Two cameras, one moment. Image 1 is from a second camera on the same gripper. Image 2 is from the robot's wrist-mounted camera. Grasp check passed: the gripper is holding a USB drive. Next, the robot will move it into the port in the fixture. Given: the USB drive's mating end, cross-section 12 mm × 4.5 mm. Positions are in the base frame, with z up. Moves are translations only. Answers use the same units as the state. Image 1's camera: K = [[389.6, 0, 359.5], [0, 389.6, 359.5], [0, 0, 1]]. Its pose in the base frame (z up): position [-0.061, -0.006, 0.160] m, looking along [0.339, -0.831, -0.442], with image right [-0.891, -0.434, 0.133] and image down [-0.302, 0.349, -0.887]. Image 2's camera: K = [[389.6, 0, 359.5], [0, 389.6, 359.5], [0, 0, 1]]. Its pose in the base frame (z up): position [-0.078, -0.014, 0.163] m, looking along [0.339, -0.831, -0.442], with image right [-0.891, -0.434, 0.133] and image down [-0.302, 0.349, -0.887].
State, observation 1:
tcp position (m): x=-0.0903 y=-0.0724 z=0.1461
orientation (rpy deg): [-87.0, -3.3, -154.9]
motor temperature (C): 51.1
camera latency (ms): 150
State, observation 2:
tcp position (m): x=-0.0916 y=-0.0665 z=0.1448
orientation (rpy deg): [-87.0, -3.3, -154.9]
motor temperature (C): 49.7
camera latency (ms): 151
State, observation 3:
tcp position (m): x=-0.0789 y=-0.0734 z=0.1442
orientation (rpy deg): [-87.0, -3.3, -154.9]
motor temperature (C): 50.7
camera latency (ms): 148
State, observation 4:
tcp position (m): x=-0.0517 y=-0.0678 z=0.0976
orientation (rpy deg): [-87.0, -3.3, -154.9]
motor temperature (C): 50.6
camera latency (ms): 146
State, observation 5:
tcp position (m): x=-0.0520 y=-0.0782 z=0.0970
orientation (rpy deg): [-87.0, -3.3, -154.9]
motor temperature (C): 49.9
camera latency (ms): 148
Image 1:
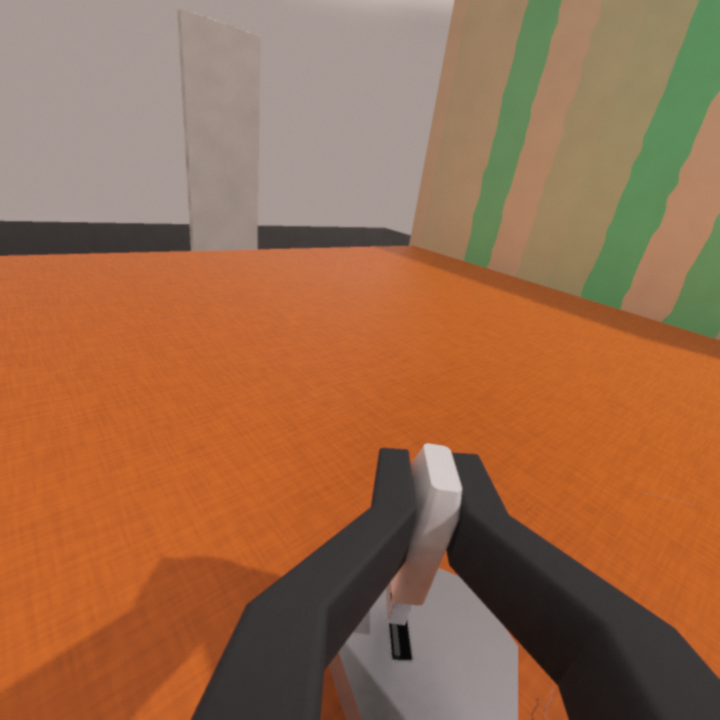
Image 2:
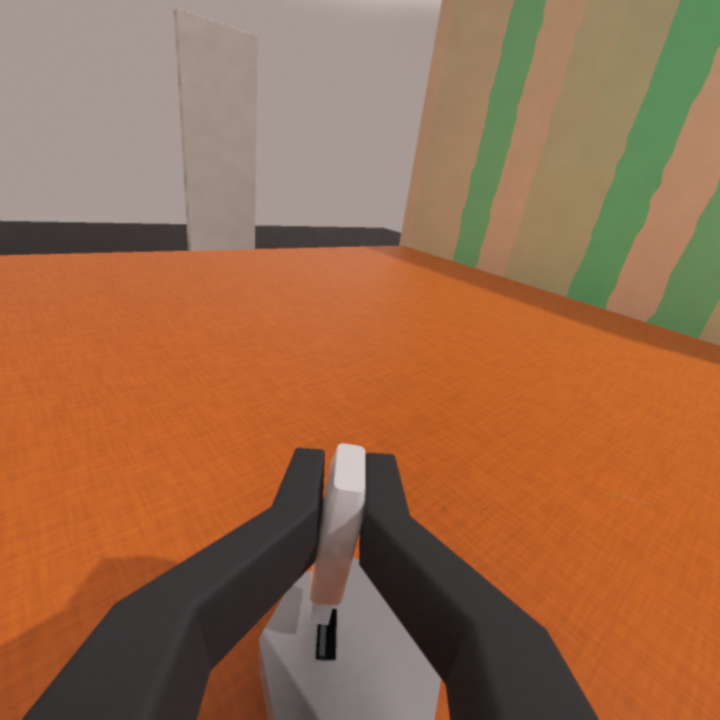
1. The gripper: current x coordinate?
-0.0520
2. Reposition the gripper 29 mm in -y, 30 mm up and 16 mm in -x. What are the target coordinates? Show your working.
Now at x=-0.0520 y=-0.0782 z=0.0970
Move by x=-0.0160 y=-0.0290 z=0.0300
x: -0.0520 - 0.0160 = -0.0680
y: -0.0782 - 0.0290 = -0.1072
z: 0.0970 + 0.0300 = 0.1270
Answer: x=-0.0680 y=-0.1072 z=0.1270
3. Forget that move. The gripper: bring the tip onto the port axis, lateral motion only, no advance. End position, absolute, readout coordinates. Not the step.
x=-0.0556 y=-0.0763 z=0.0970
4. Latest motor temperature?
49.9 C
